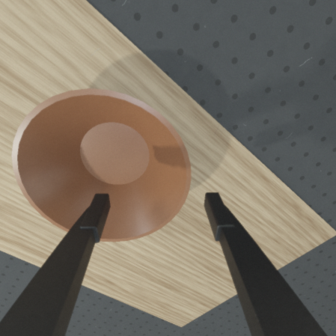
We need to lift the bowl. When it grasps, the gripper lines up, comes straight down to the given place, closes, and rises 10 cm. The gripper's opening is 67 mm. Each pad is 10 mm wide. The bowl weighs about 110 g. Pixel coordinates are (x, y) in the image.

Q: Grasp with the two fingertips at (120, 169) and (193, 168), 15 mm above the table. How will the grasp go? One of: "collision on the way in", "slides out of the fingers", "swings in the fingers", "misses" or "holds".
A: swings in the fingers
